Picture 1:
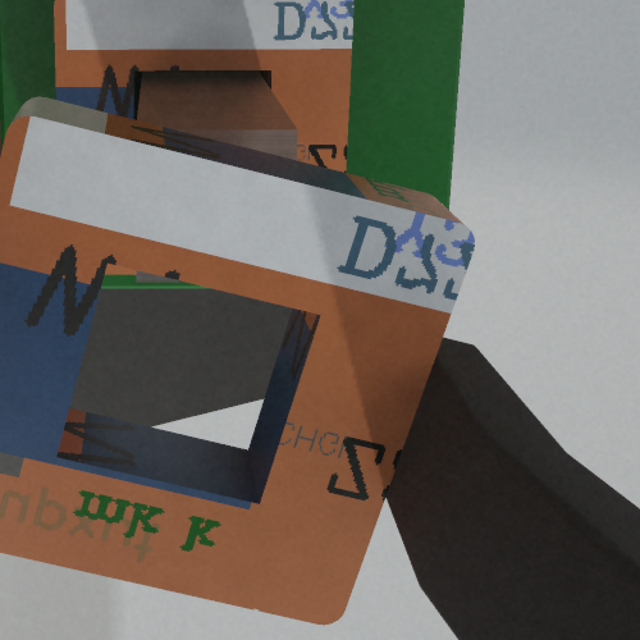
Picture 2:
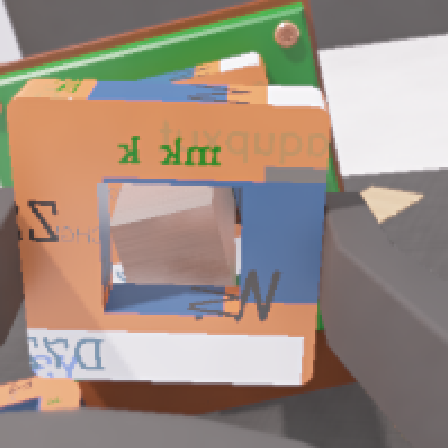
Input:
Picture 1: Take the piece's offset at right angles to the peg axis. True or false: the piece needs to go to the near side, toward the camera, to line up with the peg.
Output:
True
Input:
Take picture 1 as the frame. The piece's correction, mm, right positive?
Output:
6.6 mm
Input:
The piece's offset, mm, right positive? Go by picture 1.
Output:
-6.6 mm
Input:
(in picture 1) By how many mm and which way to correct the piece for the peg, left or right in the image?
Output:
6.6 mm right
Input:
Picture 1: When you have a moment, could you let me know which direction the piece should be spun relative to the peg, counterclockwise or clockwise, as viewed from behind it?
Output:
Counterclockwise
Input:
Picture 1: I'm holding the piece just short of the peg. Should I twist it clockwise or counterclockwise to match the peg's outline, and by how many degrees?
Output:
Counterclockwise, 15 degrees.
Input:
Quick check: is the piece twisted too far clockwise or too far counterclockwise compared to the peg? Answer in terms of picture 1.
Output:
clockwise
